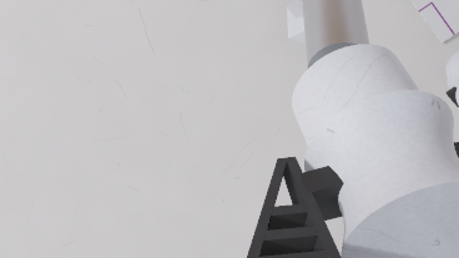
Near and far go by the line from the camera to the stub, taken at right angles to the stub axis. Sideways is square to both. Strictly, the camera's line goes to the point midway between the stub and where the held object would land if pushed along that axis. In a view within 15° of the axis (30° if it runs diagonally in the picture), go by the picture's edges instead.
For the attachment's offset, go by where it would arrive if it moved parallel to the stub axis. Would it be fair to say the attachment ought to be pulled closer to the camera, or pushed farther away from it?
pushed

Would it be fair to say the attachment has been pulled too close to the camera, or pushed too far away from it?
pulled

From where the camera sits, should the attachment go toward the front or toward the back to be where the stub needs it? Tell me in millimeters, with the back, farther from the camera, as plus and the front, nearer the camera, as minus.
+3 mm

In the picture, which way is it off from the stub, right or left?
right

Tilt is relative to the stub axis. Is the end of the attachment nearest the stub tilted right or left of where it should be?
left

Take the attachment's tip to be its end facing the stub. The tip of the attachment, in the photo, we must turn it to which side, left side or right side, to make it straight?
right

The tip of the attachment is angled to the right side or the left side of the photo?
It is angled to the left side.
